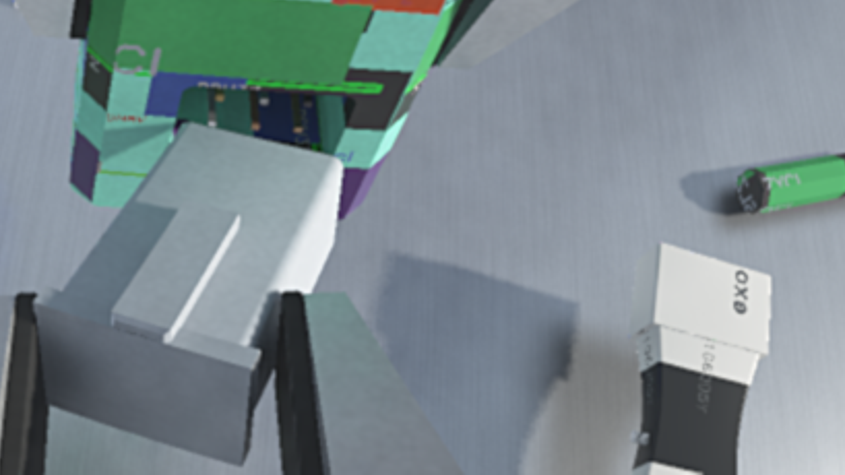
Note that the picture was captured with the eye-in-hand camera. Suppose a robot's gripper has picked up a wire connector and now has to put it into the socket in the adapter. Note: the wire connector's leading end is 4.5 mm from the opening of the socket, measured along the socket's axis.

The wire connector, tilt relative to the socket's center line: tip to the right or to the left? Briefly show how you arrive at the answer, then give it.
Tip at (258, 185)
20 mm back along its center line: (178, 321)
If it were straight, that would be at (270, 381)
The difference has a component of 85.8 px to the left
At about 12.22 px/mm, that's 85.8 / 12.22 = 7.0 mm
Its tail end leans asin(7.0 / 20) = 20° that way, so its tip points to the right
=> Right
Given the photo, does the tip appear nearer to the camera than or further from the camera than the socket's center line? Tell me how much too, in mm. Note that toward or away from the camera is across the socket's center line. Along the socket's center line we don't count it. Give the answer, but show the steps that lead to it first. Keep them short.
Tip at (258, 185), socket at (260, 127)
Gap along the axis ≈ 4.5 mm
Pushed straight in, it lands at (255, 145)
Its miss has a component of 17.4 px further from the camera
Scale that way ≈ 5.95 px/mm
Offset = 17.4 / 5.95 = 2.9 mm
=> Further, 2.9 mm
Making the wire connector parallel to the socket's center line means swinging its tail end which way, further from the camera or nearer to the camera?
Further
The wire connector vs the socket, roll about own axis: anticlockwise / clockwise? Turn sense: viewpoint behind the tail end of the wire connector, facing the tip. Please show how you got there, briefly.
Across its tip, its midline runs from (180, 165) to (338, 204)
Matched to the socket, that would run from (182, 153) to (335, 216)
So it's rolled about 10° anticlockwise
=> Anticlockwise
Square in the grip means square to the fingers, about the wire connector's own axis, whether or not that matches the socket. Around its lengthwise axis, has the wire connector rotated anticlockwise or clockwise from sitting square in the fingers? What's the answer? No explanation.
Clockwise
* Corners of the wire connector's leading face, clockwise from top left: (182, 118), (344, 157), (332, 249), (178, 209)
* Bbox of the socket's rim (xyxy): [166, 84, 359, 165]
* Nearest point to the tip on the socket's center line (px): (263, 167)
